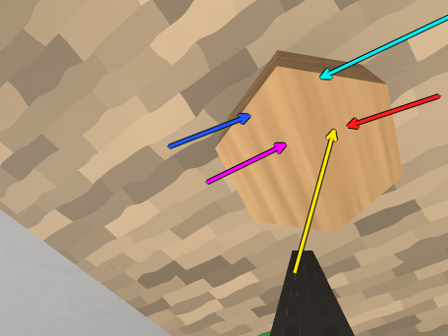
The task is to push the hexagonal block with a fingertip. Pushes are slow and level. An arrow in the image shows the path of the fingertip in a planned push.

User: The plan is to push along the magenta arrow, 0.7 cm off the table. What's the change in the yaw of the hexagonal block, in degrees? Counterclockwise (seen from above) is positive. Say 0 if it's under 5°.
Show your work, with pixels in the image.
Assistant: The push goes from (207, 182) to (284, 144).
In the image, it goes mostly right.
The center of mass is at (307, 143). Projected to the push's height, it's at (305, 133).
The push's line passes through the center of mass.
Pushing right, through the center of mass, slides it with almost no turn.
Answer: 0
